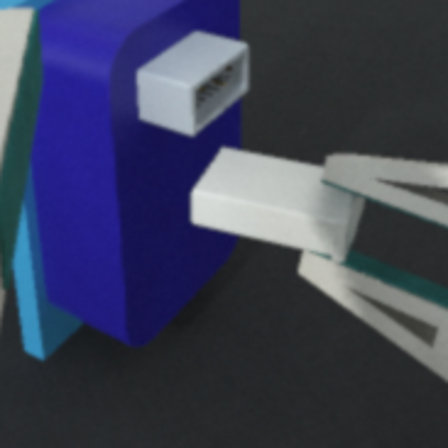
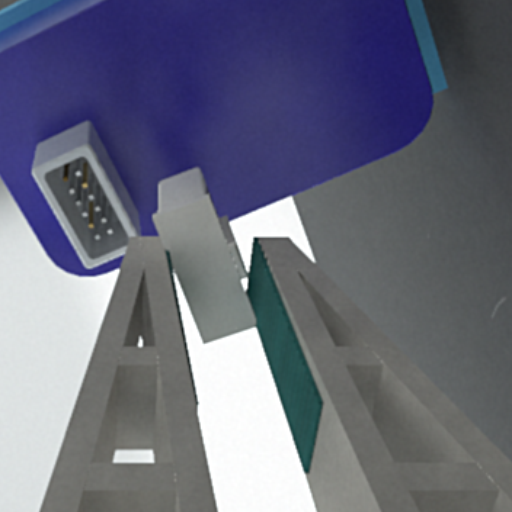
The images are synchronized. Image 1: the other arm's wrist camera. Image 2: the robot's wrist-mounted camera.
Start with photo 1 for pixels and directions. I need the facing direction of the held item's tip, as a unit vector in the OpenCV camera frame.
[-0.92, -0.13, 0.37]

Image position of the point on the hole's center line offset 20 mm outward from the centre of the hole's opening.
(314, 115)

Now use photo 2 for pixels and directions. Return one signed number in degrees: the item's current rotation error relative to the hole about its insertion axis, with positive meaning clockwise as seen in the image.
3

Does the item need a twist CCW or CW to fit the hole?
It needs a 3° twist CCW.

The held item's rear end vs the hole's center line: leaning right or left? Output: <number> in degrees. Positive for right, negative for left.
-3

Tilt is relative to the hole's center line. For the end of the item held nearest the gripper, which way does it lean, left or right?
left

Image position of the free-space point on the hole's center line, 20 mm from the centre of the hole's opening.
(86, 265)

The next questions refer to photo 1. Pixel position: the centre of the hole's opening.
(221, 88)

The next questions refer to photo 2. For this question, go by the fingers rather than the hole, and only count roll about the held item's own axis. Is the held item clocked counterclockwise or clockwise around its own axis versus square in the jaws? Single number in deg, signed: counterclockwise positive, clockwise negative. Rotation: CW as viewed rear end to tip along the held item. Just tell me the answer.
22

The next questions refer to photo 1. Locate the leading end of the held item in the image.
(207, 184)

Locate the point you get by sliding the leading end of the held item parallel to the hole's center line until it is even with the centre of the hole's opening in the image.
(198, 180)

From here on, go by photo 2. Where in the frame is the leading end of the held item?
(197, 222)

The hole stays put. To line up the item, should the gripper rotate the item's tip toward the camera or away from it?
Rotate the tip 13° toward the camera.

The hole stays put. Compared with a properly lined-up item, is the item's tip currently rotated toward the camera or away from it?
The tip is rotated 13° away from the camera.

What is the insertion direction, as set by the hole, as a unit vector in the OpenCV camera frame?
[0.02, -0.45, 0.89]

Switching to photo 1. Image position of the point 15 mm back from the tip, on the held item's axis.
(282, 200)

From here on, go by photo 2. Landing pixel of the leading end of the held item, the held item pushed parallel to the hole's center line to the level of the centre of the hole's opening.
(195, 216)

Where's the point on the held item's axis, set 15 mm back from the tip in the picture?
(201, 245)

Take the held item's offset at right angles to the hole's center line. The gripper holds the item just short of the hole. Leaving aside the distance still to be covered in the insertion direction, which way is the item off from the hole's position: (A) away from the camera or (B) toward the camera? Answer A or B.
A

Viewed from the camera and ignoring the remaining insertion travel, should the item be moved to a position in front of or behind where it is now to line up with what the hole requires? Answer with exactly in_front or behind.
in_front

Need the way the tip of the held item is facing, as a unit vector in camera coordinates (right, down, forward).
[0.10, -0.25, 0.96]

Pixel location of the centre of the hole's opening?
(88, 209)

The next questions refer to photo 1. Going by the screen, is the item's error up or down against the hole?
The error is down on the screen.

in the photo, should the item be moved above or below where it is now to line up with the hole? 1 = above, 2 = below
1
